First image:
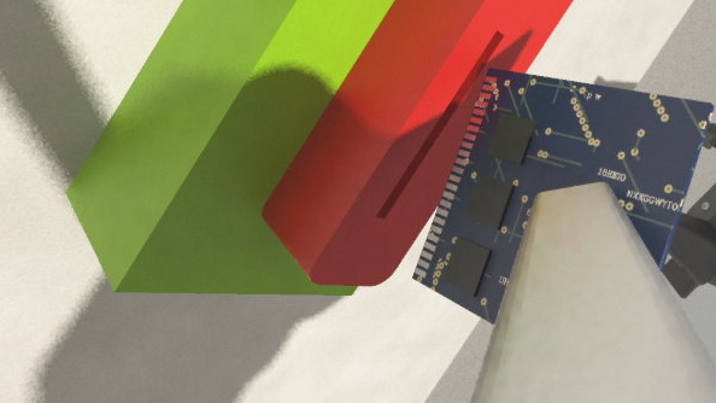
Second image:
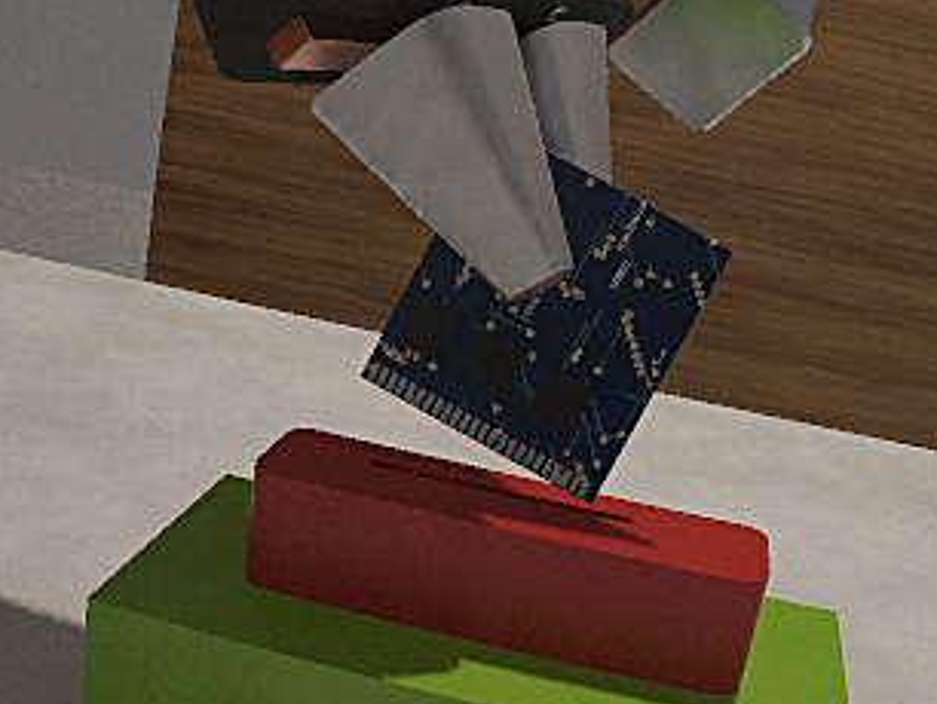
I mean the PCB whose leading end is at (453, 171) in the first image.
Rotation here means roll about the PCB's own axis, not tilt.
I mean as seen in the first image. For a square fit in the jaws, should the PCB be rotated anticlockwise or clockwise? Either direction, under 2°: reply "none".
clockwise
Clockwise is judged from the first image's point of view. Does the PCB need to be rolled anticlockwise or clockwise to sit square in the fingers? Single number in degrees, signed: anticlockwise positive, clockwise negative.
-22
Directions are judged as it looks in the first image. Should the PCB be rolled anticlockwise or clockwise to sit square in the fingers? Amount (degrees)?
22° clockwise
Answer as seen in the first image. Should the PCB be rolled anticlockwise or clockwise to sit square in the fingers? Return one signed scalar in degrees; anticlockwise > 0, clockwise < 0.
-22
